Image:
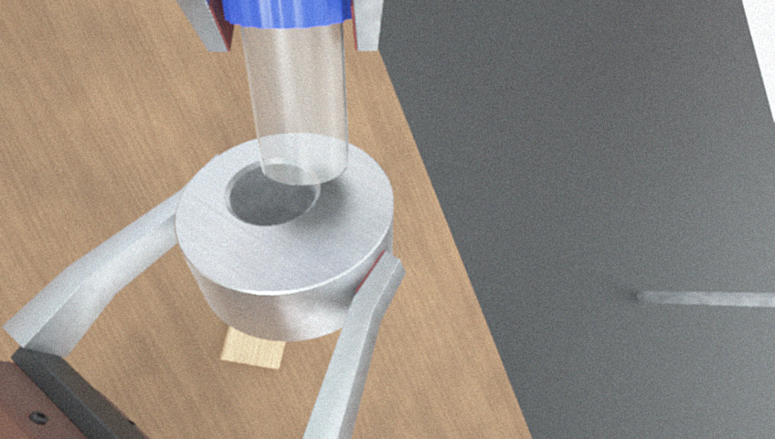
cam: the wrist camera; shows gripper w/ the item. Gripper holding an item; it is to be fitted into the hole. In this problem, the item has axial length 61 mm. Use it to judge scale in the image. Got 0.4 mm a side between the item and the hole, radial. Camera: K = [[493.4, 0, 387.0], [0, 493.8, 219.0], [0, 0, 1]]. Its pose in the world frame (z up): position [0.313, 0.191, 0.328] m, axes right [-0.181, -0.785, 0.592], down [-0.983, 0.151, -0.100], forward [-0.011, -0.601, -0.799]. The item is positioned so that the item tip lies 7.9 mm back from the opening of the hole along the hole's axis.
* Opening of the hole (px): (272, 189)
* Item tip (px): (306, 166)
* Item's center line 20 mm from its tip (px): (300, 107)
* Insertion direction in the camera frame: [0.00, 0.65, 0.76]
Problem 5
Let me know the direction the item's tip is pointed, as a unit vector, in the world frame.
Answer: [-0.83, -0.20, -0.52]
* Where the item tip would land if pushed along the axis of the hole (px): (309, 183)
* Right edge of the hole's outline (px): (315, 182)
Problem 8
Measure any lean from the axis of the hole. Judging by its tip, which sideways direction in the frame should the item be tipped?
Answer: Right
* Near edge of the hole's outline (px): (277, 221)
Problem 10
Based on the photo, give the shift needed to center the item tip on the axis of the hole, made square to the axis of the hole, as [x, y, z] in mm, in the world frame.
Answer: [-0.1, 10.9, -5.7]
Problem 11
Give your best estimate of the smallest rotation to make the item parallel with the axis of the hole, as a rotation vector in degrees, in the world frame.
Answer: [-3, -13, 10]
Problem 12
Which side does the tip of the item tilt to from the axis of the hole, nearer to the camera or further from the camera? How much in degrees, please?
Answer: Nearer, 16°
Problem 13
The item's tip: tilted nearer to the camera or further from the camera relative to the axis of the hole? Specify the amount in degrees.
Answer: Nearer, 16°
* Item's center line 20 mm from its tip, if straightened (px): (298, 116)
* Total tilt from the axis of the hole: 16°
